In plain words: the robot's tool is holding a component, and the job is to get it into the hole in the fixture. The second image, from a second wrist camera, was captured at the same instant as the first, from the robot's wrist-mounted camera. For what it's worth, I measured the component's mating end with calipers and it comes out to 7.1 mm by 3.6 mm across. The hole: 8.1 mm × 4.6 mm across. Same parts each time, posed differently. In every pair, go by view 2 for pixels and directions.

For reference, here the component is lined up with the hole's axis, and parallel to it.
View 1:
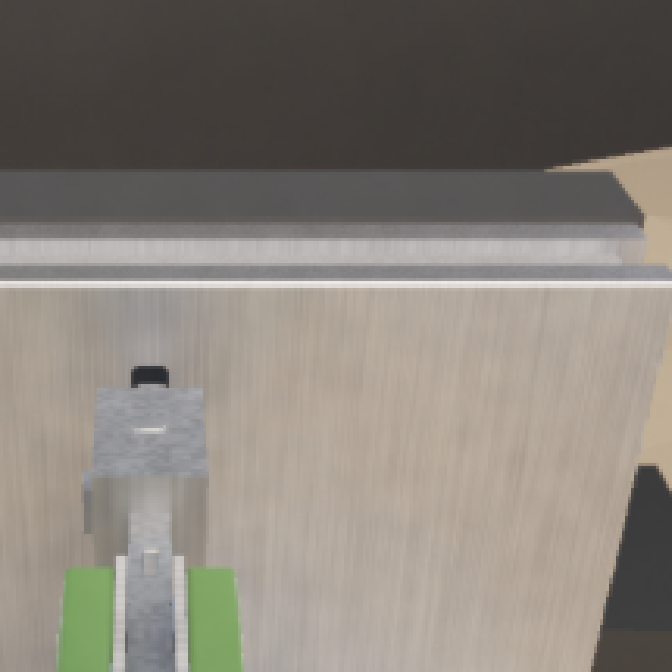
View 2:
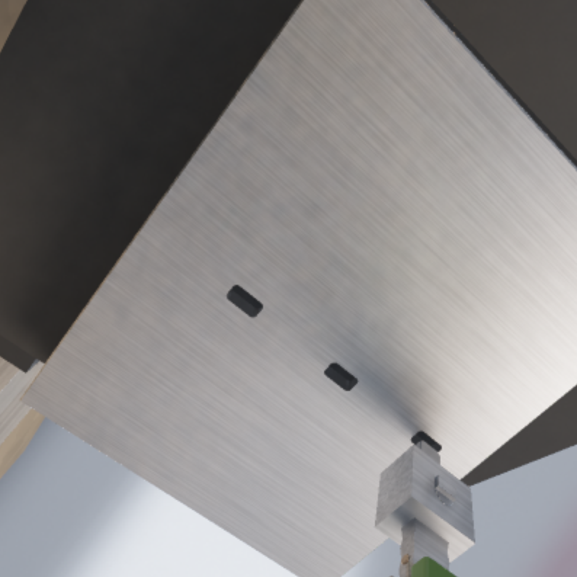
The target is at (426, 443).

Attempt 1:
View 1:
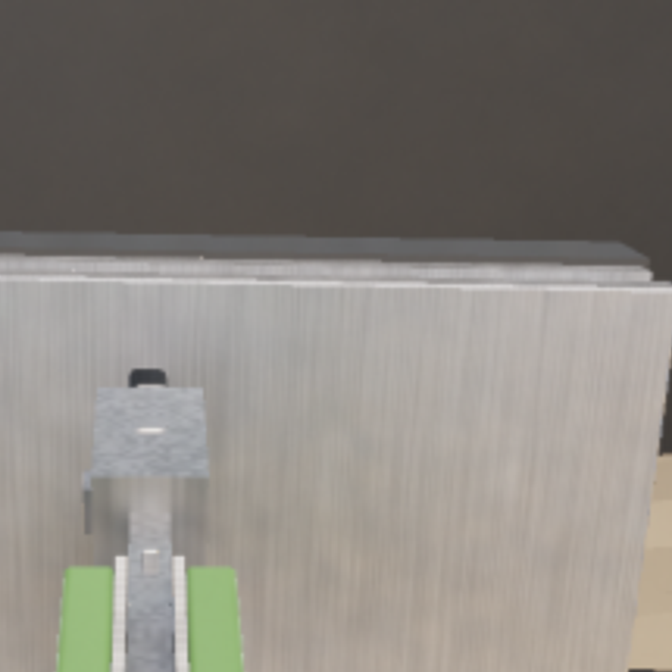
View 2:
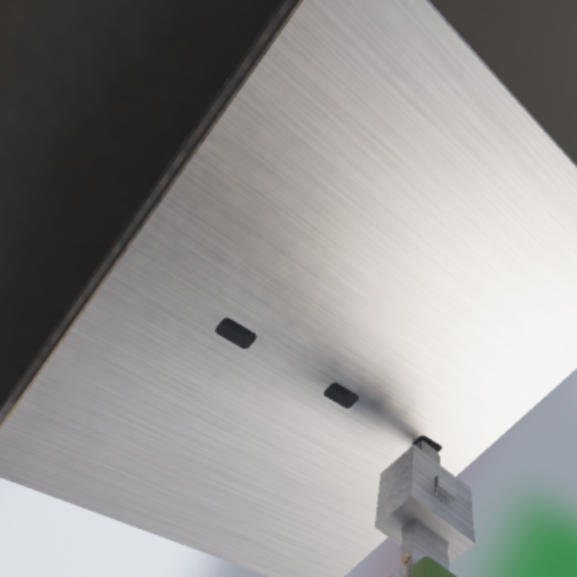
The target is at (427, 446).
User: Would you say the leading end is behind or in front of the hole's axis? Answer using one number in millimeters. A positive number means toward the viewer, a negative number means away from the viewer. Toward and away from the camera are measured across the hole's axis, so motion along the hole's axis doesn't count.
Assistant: 0

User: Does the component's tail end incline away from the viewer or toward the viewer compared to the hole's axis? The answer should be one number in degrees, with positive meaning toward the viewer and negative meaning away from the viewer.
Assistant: 11

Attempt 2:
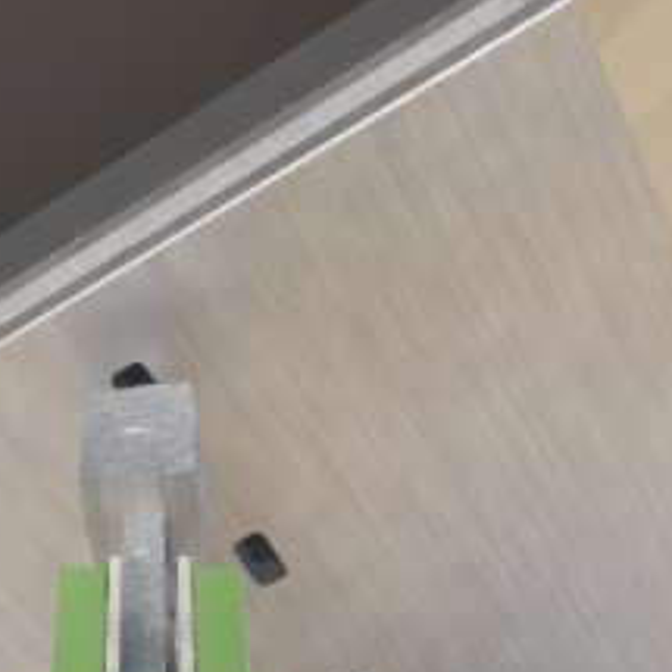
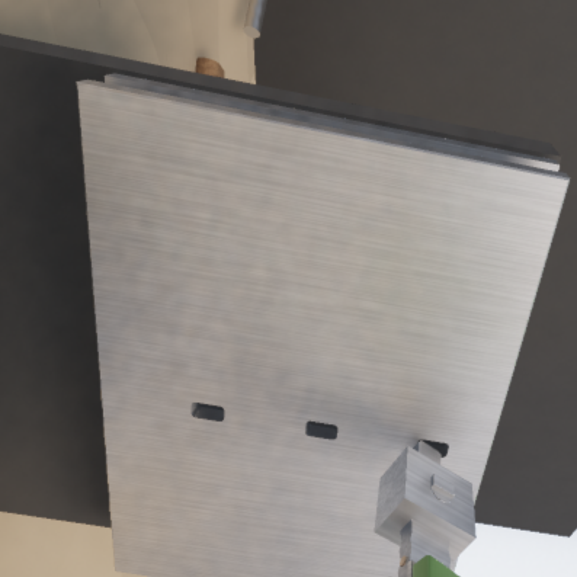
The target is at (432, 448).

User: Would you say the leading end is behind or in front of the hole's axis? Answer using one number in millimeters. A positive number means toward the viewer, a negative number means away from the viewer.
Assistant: 0

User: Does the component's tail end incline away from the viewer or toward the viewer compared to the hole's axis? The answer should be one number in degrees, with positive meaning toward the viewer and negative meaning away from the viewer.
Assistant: 0

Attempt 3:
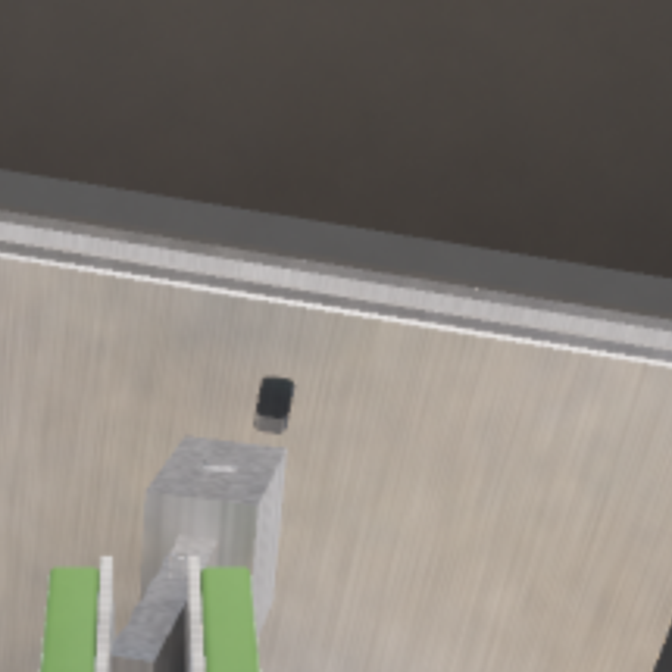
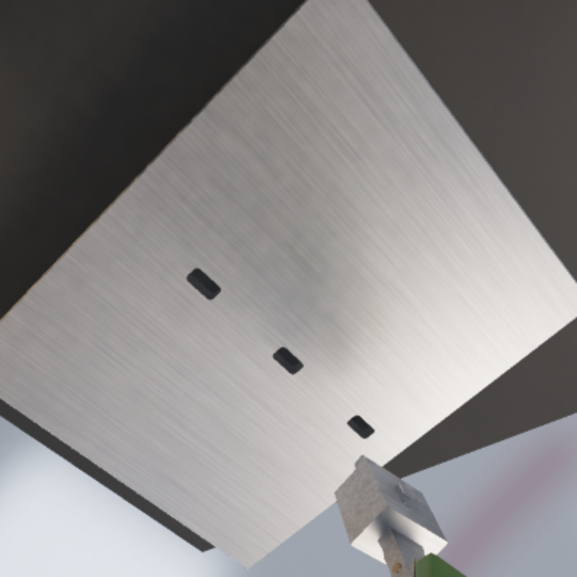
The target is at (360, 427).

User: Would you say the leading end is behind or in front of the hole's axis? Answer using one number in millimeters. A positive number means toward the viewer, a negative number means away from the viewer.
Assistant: 2

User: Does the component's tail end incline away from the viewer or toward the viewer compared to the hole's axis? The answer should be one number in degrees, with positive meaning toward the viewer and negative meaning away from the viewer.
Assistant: 1

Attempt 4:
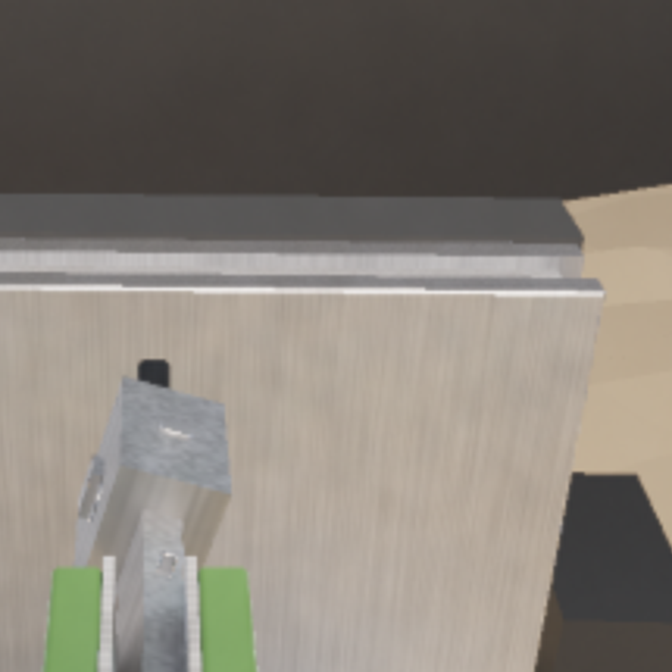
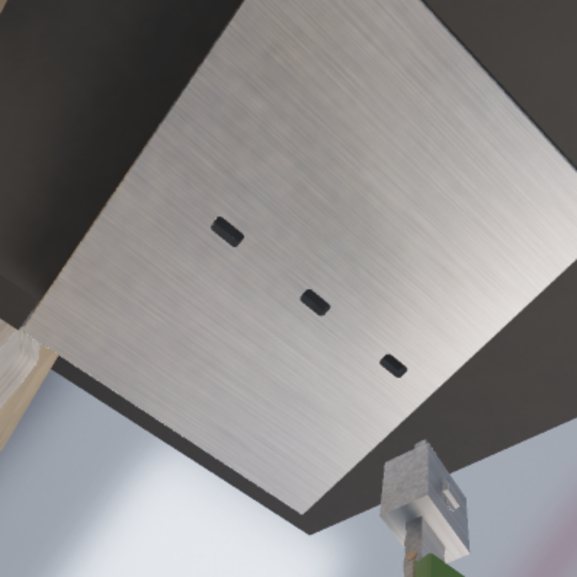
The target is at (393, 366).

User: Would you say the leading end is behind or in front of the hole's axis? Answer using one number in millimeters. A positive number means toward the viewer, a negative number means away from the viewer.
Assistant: -8

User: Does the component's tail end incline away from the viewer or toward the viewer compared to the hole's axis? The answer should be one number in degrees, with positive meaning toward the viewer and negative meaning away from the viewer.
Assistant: 0
